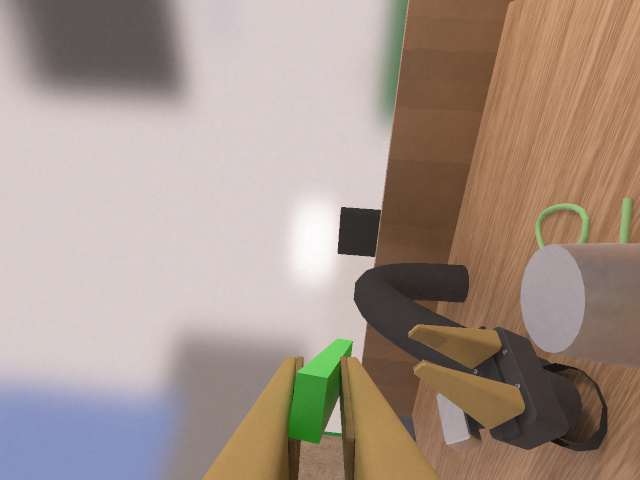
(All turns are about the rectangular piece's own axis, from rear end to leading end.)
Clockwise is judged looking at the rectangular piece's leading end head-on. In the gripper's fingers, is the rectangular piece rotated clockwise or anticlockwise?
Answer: Anticlockwise
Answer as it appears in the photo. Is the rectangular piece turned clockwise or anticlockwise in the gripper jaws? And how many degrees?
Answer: Clockwise, 8°
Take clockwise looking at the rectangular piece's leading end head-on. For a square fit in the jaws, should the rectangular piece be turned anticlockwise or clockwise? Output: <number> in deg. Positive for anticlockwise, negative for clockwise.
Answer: -8
